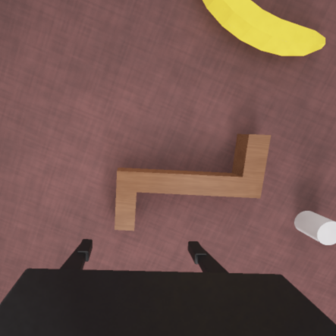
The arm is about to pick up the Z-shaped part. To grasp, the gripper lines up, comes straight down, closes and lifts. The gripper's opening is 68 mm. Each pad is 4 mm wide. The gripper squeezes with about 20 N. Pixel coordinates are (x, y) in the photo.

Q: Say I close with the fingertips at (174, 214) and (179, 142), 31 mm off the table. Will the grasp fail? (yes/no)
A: yes
